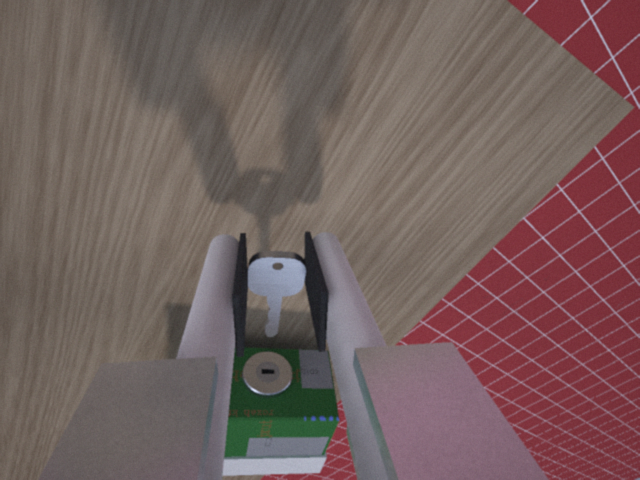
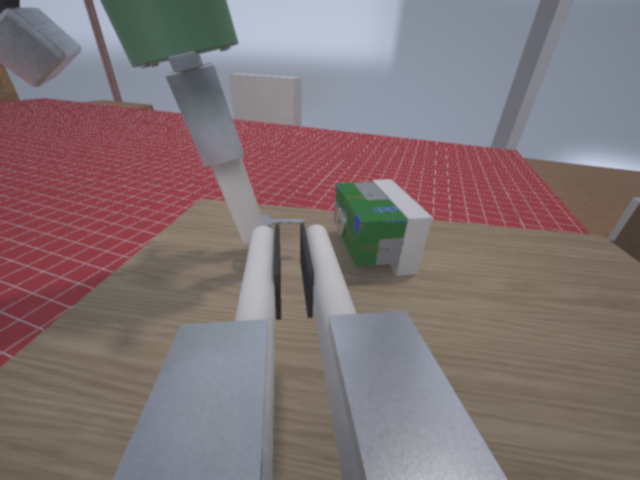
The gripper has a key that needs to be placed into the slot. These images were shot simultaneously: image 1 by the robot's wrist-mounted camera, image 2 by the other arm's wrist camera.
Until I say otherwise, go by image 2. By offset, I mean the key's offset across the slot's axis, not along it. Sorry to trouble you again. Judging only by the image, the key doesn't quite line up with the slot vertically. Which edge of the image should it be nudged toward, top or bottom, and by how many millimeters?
Bottom, 1.2 mm
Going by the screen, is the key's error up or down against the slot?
The error is up on the screen.
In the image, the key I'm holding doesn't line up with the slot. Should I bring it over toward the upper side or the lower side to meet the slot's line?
lower
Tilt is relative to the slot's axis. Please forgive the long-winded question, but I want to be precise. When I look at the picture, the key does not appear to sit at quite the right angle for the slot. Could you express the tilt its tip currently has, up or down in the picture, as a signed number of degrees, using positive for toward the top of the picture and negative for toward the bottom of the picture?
-3°
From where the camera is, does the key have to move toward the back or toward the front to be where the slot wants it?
back
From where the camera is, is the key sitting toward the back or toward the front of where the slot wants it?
front
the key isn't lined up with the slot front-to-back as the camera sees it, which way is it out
forward, toward the camera
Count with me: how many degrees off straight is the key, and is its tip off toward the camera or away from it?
5 degrees, away from the camera.
